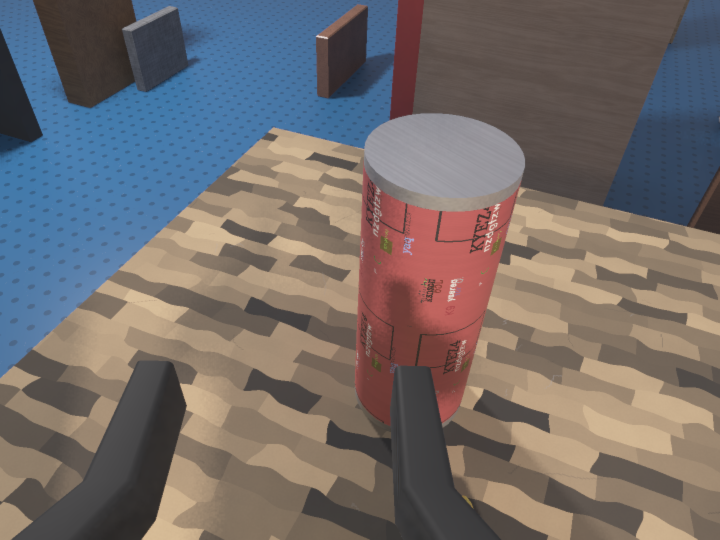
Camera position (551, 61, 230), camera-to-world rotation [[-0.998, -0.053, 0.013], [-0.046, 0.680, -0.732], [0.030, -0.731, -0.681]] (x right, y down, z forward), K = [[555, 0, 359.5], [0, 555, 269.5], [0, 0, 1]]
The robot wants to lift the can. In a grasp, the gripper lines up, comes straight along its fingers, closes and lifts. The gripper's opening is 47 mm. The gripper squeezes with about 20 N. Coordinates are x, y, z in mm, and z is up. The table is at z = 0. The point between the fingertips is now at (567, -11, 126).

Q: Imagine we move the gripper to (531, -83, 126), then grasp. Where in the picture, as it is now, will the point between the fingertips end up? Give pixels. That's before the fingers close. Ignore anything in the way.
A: (435, 203)

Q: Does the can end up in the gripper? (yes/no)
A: no
